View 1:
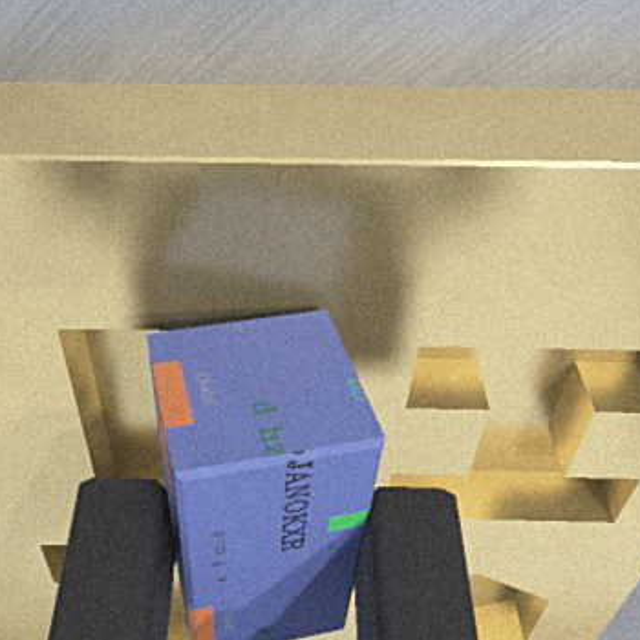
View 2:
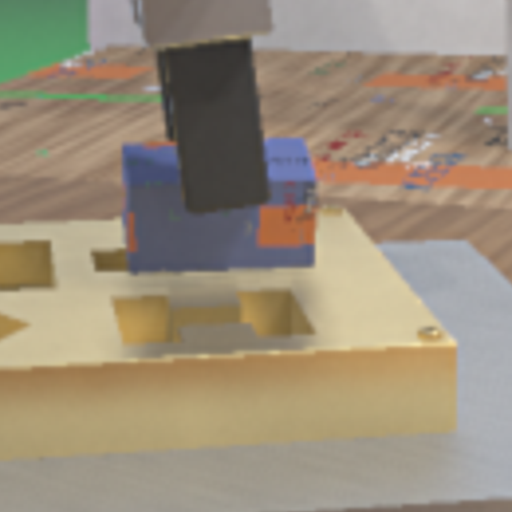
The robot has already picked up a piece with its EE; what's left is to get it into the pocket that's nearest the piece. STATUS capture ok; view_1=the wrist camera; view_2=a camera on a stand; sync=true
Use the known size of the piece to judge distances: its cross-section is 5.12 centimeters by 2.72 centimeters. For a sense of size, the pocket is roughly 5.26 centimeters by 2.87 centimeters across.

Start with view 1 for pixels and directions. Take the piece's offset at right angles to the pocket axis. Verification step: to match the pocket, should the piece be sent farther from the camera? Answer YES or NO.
YES
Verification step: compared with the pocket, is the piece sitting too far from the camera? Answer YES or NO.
NO
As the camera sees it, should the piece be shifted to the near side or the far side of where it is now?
the far side
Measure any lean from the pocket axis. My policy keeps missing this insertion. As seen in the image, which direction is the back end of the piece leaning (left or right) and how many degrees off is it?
Right, 14.5 degrees
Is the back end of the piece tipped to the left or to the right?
right
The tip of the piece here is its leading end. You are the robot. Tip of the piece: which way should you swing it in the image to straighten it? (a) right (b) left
a
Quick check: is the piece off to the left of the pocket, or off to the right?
It's off to the right.
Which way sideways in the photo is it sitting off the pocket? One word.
right
